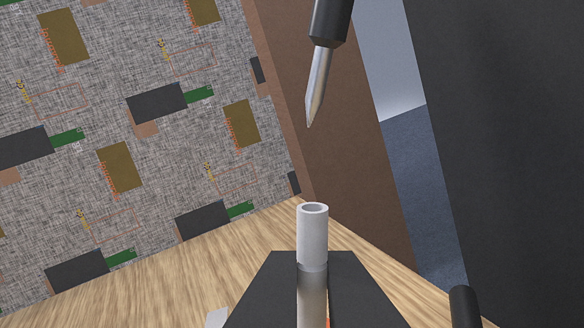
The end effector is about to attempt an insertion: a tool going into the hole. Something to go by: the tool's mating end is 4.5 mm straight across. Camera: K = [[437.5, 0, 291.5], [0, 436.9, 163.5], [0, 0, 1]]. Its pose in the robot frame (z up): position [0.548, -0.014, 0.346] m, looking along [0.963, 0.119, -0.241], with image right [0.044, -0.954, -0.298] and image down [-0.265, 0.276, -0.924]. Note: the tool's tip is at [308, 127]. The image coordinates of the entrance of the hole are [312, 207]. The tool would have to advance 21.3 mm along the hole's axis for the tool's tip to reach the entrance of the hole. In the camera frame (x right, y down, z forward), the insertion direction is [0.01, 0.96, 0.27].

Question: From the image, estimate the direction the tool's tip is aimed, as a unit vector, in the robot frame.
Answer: [0.01, 0.47, -0.88]
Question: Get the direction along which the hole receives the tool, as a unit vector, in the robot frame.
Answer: [0.00, 0.29, -0.96]
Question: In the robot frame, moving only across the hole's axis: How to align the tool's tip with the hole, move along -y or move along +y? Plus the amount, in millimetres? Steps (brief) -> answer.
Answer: Move right ≈ 1.1 mm, along [0.00, -0.96, -0.29]
Move farther from the camera ≈ -0.2 mm, along [1.00, 0.00, 0.00]
y: 1.1 × -0.96 + -0.2 × 0.0 = -1.1 mm
Final answer: 1.1 mm -y
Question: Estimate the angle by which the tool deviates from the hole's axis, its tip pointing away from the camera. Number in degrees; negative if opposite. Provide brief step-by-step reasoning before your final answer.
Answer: If it were straight, the tool would be seen about 79° from end-on
It's seen about 79° from end-on
Its rear end leans 79 - 79 = 0°
Final answer: 0
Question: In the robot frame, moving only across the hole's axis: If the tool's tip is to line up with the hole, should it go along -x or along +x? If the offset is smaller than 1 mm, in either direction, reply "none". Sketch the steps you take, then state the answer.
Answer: Move right ≈ 1.1 mm, along [0.00, -0.96, -0.29]
Move farther from the camera ≈ -0.2 mm, along [1.00, 0.00, 0.00]
x: 1.1 × 0.0 + -0.2 × 1.0 = -0.2 mm
Final answer: none
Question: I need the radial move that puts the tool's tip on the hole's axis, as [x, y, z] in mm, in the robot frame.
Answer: [-0.2, -1.1, -0.3]
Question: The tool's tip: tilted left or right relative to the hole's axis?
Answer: left
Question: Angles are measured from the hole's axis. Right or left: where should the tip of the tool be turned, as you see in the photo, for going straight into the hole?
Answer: right
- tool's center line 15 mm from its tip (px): [320, 67]
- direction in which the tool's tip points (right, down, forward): [-0.18, 0.94, 0.28]
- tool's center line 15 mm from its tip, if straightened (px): [308, 65]
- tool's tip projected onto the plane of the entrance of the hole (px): [308, 207]
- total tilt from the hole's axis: 11°
